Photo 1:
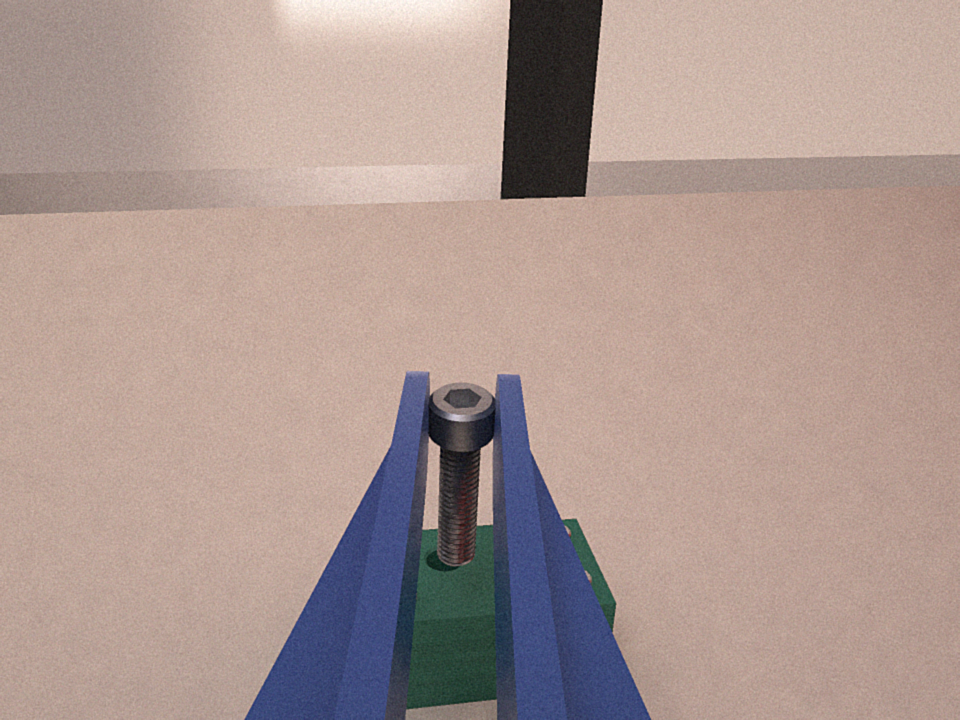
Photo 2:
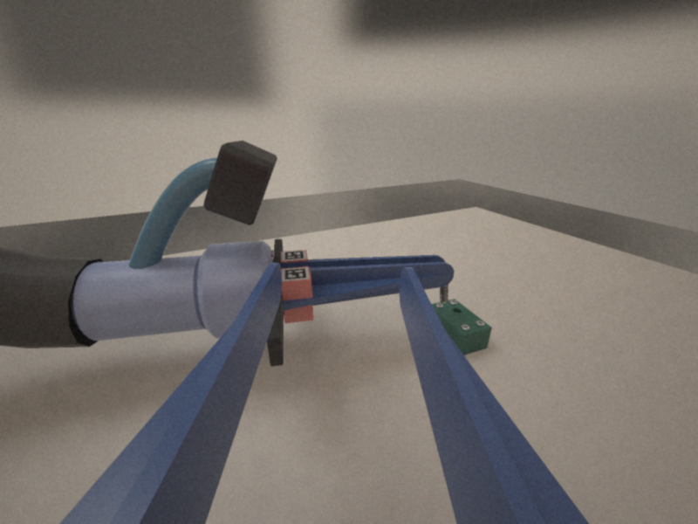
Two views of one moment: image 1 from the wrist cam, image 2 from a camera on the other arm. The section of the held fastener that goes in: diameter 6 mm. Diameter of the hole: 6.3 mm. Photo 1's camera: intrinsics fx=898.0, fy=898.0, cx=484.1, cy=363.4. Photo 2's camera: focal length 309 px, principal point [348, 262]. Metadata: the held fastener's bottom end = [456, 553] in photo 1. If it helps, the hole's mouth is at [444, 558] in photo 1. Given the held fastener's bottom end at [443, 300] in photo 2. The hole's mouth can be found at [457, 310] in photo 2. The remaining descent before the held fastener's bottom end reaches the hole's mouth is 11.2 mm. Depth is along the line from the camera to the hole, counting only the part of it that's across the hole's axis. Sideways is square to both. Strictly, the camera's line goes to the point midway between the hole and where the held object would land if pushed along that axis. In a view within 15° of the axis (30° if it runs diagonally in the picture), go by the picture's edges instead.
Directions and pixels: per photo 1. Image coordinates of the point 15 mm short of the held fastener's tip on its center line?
[459, 476]
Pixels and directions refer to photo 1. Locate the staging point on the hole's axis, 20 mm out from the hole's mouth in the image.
[447, 458]
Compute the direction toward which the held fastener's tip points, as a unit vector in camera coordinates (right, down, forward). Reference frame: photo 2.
[0.11, 0.89, 0.44]
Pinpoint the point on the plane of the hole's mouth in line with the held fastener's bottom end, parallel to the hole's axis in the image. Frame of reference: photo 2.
[441, 313]
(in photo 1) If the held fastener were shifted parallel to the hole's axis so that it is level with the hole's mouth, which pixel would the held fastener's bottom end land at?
[454, 611]
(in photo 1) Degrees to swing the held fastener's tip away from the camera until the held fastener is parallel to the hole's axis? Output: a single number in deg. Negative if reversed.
-6.4
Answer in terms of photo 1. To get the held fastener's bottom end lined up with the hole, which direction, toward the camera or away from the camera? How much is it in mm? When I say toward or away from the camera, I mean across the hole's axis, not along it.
Away, 13.5 mm
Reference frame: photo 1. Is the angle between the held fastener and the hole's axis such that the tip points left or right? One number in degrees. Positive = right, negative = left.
-0.2
